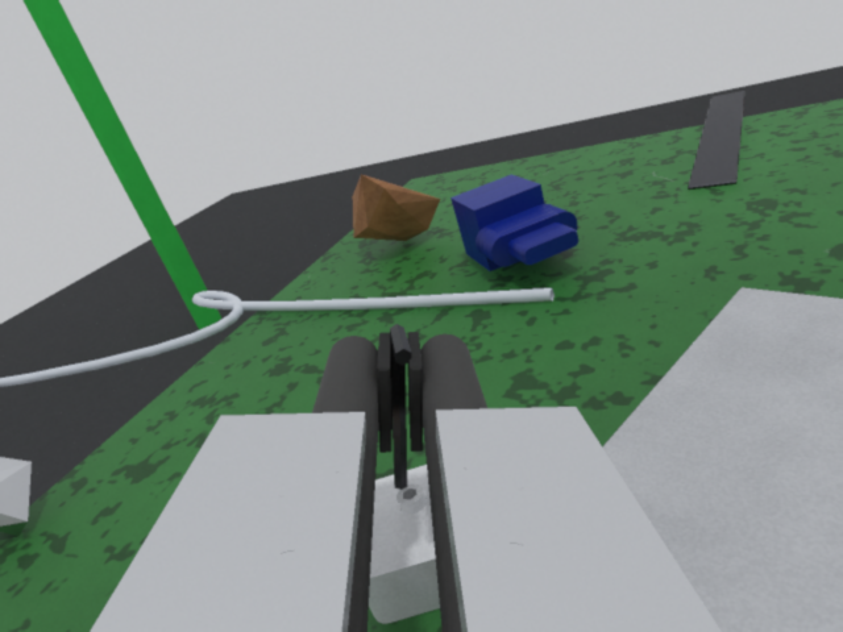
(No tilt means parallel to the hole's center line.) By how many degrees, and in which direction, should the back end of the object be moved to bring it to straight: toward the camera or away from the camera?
4°, toward the camera

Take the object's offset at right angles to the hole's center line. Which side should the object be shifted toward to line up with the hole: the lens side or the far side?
the lens side

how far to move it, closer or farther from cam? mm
closer, 2.3 mm

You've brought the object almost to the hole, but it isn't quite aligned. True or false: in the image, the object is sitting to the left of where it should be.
True

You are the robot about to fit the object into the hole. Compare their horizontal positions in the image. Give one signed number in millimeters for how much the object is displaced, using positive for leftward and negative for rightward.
+1.2 mm

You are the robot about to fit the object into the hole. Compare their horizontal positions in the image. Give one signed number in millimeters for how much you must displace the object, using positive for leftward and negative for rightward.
-1.2 mm

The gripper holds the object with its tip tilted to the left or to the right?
The tip is tilted to the left.

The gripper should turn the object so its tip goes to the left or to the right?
So the tip goes to the right.

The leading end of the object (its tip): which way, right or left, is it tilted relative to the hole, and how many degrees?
Left, 18°
